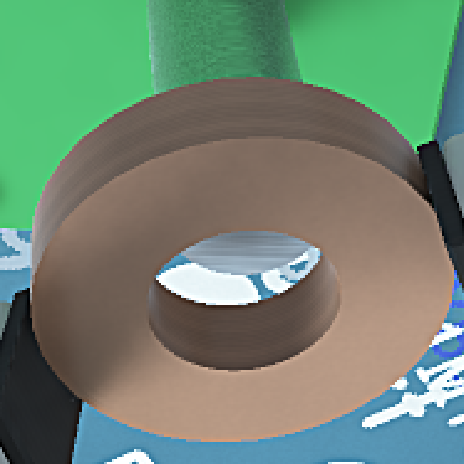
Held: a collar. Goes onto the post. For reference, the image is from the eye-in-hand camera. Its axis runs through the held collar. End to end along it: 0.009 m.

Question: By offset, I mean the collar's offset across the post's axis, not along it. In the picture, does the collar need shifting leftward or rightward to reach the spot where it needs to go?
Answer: It needs shifting rightward.
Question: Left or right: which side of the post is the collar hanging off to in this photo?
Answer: left
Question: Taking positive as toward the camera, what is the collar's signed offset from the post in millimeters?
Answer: +6 mm
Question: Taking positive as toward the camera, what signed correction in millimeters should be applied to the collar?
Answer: -6 mm
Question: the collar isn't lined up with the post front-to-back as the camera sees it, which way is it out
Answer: forward, toward the camera
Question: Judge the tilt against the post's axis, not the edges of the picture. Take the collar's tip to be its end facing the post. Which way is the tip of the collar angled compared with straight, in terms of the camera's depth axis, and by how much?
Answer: Toward the camera, 4°
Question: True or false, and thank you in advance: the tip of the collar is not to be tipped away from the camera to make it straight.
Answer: False
